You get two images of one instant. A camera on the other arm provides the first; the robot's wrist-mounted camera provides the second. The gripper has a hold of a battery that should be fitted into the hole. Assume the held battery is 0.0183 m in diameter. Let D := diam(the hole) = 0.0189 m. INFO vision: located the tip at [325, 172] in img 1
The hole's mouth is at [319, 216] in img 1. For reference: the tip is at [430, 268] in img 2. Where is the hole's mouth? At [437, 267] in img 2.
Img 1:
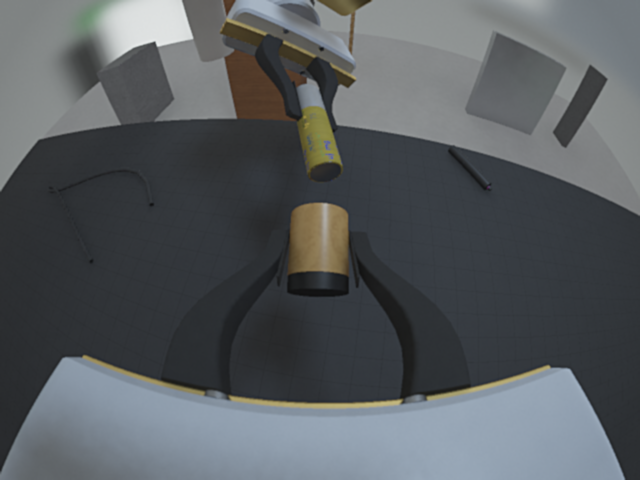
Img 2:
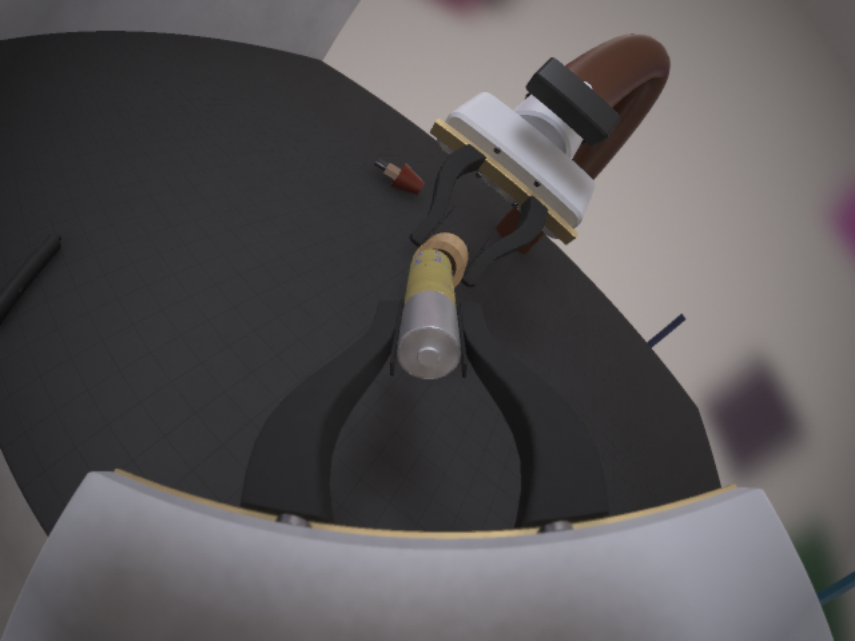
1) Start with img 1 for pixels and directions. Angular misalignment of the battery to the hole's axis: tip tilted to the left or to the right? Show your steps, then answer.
Tip at [325, 172]
50 mm back along its center line: [309, 109]
If it were straight, that would be at [326, 107]
The difference has a component of 17.0 px to the left
At about 1.63 px/mm, that's 17.0 / 1.63 = 10.4 mm
Its back end leans asin(10.4 / 50) = 12° that way, so its tip points to the right
=> right

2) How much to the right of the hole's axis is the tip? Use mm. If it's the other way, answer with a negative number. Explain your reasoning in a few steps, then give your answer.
Tip at [325, 172], hole at [319, 216]
Gap along the axis ≈ 22.6 mm
Pushed straight in, it lands at [325, 212]
Its miss has a component of 5.7 px to the right
Scale that way ≈ 2.11 px/mm
Offset = 5.7 / 2.11 = 2.7 mm
=> 2.7

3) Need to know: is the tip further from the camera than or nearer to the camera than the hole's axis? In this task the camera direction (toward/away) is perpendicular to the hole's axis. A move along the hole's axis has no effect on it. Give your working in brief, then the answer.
Img 1: tip at [325, 172], hole at [319, 216]
Img 2: tip at [430, 268], hole at [437, 267]
Let g be the gap along the axis, d the offset away from img 1's camera, and s the offset to the right in img 1
s ≈ 2.7 mm
In img 1 it looks 22.1 mm out along the axis: 0.91 g - 0.42 d = 22.1
In img 2 it looks 2.2 mm out along the axis: 0.27 g + 0.96 d - 0.12 s = 2.2
Solving: g = 22.6 mm, d = -3.7 mm
=> nearer
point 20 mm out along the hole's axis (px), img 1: [320, 181]
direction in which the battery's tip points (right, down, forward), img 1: [0.19, 0.91, -0.37]
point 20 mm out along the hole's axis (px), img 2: [431, 277]
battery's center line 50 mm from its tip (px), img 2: [429, 327]
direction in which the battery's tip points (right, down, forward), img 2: [0.02, -0.48, 0.88]
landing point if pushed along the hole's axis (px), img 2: [438, 258]

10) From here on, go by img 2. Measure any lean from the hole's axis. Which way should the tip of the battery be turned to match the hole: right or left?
Right

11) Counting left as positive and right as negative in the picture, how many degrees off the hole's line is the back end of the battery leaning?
-9°
